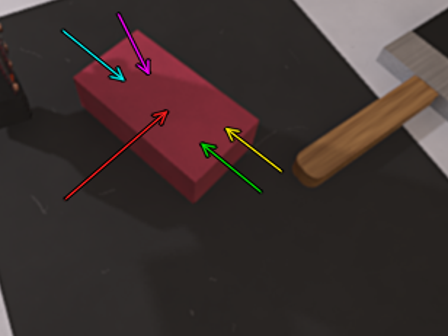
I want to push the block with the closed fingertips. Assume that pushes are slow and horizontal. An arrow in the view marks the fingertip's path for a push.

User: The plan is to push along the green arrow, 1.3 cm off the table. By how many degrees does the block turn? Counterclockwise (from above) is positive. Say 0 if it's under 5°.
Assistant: 0

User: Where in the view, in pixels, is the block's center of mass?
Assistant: (163, 112)

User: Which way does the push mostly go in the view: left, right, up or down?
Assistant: left

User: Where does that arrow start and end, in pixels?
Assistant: From (260, 191) to (202, 144)
